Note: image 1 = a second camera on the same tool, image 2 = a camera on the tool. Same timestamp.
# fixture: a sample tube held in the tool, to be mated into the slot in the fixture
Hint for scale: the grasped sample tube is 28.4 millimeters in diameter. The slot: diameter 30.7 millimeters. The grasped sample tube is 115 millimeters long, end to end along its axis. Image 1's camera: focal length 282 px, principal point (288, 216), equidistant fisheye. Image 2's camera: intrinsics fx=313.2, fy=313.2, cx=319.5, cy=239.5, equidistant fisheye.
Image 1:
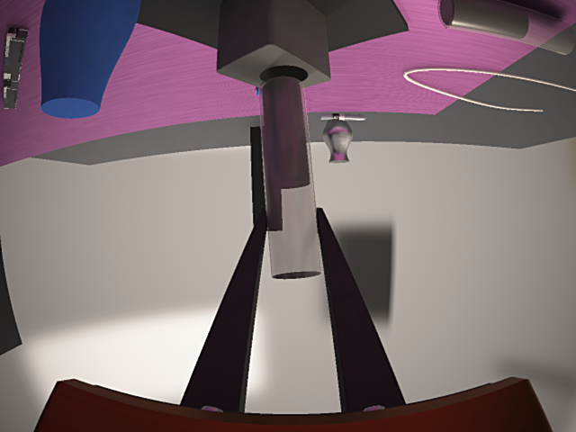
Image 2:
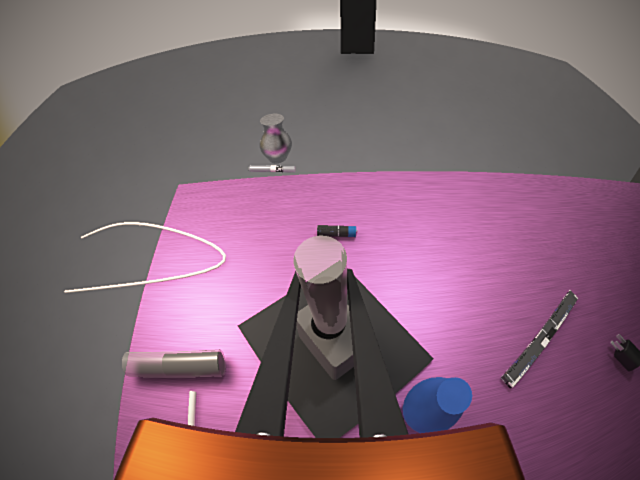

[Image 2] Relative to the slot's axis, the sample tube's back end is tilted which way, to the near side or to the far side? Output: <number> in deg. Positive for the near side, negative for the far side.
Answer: 7.4
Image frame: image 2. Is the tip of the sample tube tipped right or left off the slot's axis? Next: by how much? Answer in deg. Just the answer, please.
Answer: 2.7° right
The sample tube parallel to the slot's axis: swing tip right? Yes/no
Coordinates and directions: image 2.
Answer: No
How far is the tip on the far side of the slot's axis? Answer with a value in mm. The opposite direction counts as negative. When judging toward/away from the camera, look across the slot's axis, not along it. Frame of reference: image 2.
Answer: 1
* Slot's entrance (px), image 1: (284, 76)
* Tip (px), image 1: (281, 86)
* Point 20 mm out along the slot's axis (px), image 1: (285, 104)
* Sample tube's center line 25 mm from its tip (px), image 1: (284, 121)
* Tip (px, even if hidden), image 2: (330, 318)
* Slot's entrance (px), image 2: (328, 323)
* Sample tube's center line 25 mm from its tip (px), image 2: (329, 310)
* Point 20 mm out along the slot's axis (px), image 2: (328, 314)
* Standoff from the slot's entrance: 7 mm
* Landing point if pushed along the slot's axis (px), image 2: (330, 321)
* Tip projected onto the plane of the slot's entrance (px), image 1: (280, 77)
